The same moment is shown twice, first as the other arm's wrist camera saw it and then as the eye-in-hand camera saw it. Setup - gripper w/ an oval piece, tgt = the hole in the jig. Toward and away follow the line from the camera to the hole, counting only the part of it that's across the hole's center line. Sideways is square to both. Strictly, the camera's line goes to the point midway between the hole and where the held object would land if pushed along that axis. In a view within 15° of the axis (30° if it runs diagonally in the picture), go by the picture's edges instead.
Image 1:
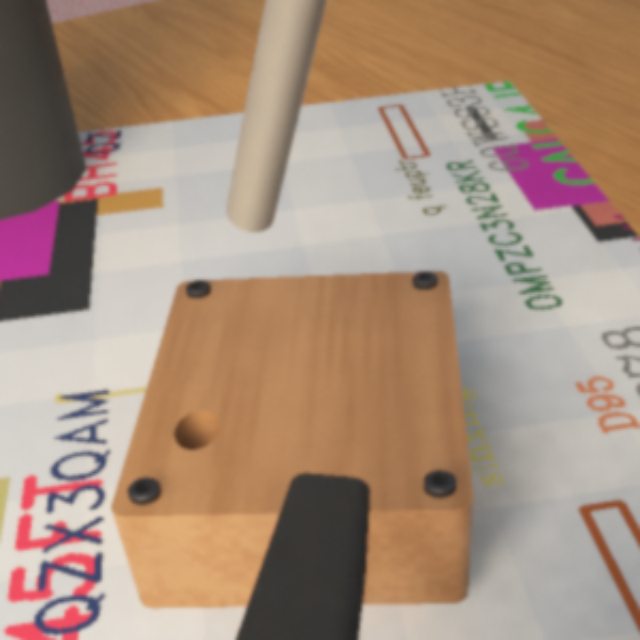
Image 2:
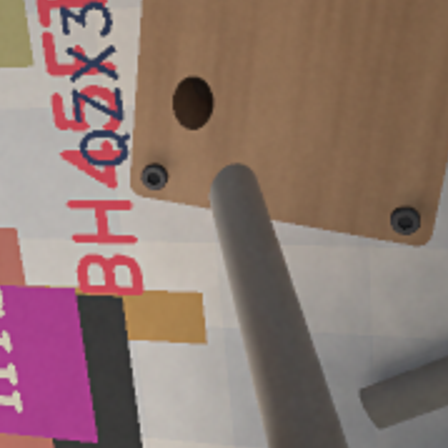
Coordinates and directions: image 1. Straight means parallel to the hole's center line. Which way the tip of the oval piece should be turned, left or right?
It should be turned to the right.

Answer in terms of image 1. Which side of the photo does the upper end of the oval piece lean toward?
The right.

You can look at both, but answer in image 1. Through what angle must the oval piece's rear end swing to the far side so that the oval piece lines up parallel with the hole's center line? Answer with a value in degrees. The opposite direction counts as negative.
+9

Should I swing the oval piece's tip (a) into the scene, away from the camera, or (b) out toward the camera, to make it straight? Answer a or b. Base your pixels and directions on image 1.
b
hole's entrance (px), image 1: (197, 429)
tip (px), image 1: (250, 212)
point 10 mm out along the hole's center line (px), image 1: (187, 386)
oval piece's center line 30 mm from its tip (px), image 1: (292, 17)
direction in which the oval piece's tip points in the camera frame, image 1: [-0.26, 0.64, 0.73]
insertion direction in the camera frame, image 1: [0.06, 0.73, 0.68]
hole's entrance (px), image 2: (193, 103)
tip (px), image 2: (234, 193)
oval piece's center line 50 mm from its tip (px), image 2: (303, 434)
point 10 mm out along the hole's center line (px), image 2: (182, 119)
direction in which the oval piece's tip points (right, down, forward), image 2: [-0.01, -0.44, 0.90]
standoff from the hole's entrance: 41.7 mm
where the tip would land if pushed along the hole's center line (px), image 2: (268, 107)
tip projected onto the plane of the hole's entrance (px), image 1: (278, 422)

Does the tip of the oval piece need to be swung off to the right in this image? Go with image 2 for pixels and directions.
Yes.

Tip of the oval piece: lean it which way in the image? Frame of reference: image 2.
Right

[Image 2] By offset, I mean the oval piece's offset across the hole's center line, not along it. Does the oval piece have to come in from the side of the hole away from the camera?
No

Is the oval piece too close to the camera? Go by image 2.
Yes.
